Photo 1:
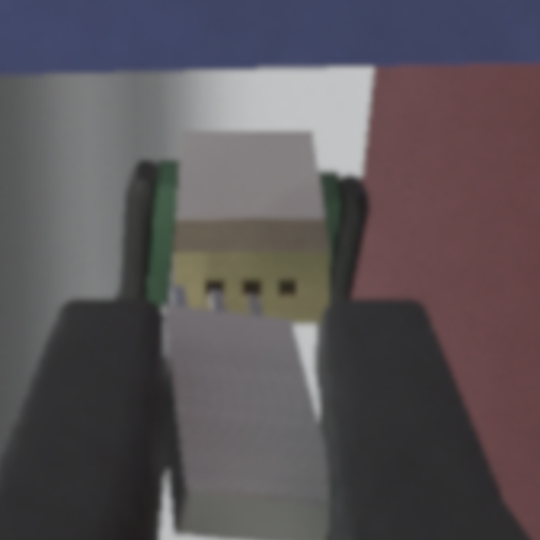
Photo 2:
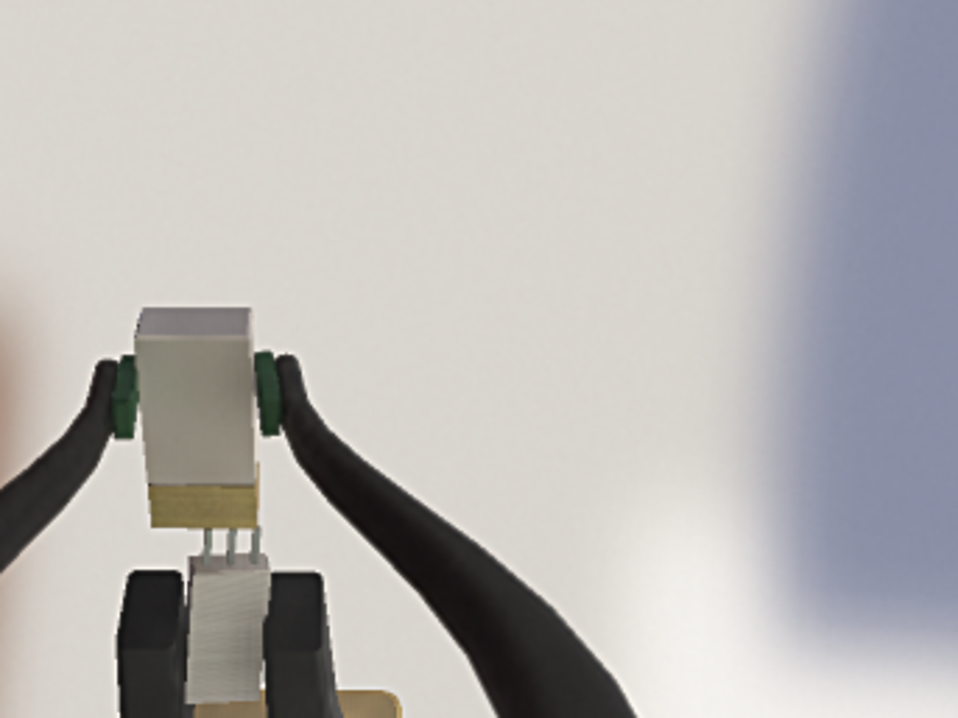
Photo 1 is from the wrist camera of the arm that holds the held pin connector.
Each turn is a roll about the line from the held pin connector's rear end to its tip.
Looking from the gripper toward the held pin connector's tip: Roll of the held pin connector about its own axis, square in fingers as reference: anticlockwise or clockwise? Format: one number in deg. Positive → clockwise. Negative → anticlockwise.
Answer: 12
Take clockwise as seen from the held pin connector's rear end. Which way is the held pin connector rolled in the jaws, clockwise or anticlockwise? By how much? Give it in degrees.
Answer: clockwise, 12 deg
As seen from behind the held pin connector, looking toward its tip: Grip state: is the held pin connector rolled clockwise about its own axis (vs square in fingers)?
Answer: yes
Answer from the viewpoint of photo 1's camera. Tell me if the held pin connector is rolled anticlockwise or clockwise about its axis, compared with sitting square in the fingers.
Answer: clockwise
